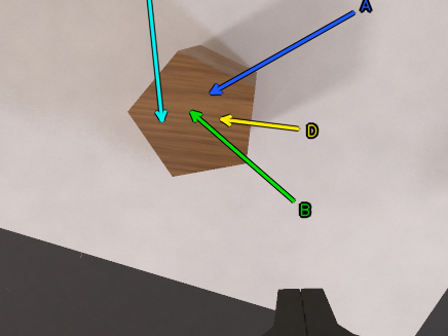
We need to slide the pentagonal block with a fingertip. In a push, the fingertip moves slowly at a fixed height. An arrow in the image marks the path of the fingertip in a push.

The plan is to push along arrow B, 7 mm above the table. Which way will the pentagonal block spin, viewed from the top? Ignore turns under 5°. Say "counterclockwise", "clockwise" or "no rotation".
clockwise
